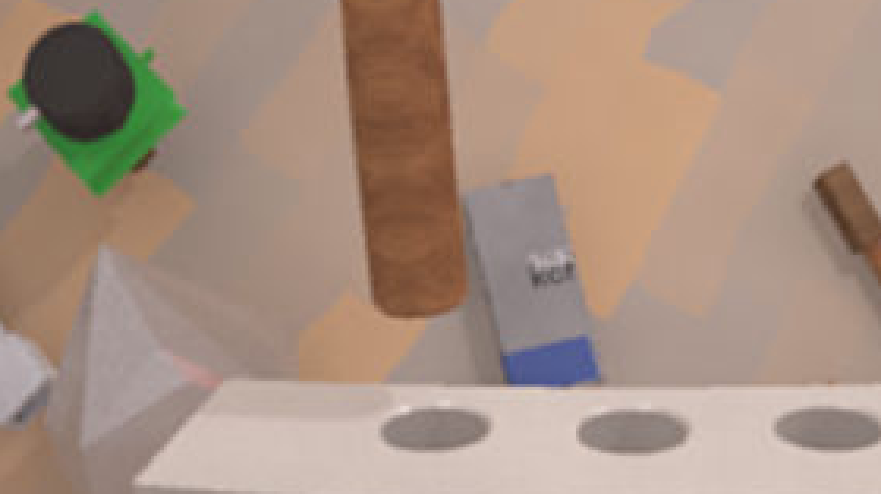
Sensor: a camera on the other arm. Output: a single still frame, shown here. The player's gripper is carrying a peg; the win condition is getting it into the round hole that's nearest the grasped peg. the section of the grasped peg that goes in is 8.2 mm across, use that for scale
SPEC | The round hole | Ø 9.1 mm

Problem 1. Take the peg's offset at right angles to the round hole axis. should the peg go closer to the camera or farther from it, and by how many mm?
closer to the camera, 5.0 mm
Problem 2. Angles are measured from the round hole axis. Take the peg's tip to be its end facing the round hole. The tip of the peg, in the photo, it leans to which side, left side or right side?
right
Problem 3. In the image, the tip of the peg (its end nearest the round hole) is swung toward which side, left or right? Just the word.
right
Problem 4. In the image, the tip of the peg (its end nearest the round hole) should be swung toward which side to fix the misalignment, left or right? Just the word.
left
